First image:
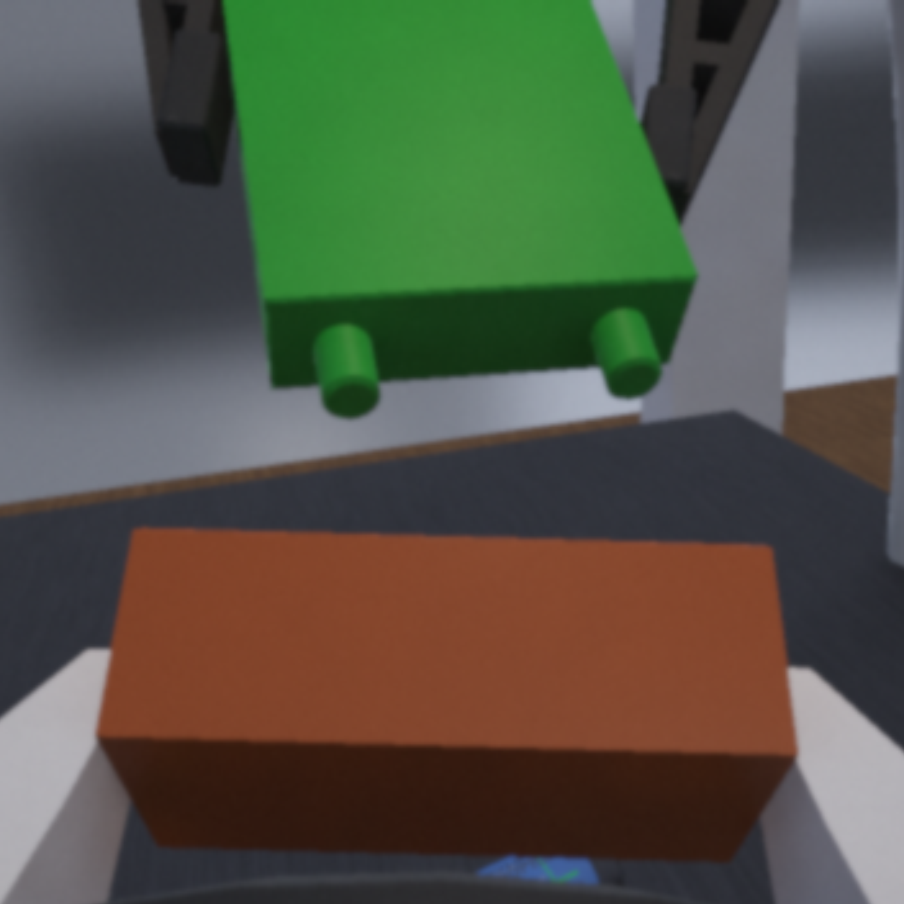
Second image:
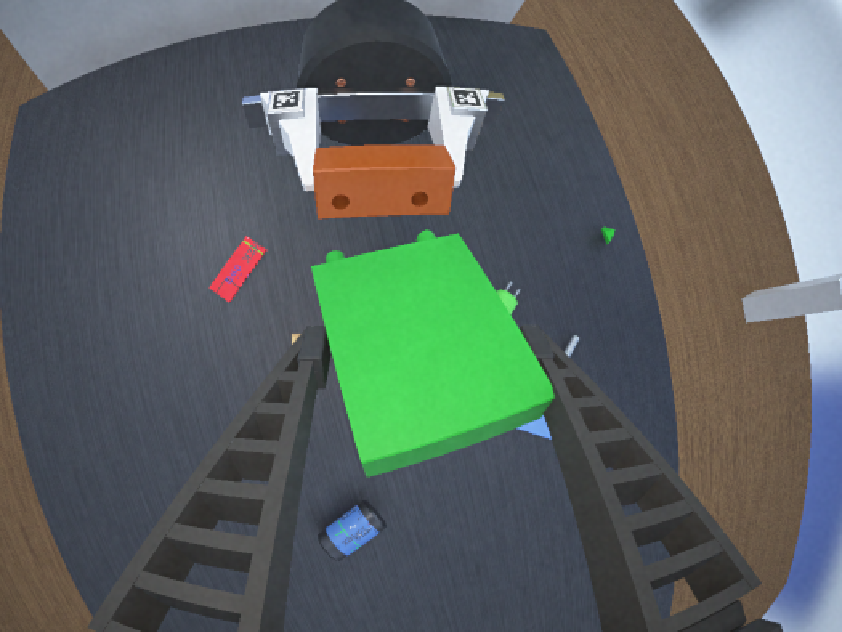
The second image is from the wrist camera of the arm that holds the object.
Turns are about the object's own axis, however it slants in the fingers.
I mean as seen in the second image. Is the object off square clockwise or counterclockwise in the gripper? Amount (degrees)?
Counterclockwise, 2°
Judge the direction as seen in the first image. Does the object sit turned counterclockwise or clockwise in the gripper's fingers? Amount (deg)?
Clockwise, 2°
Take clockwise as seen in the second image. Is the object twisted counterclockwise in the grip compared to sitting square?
Yes
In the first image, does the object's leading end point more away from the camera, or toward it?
Toward
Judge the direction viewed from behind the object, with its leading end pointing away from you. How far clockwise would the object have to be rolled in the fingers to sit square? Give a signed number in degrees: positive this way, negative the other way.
2
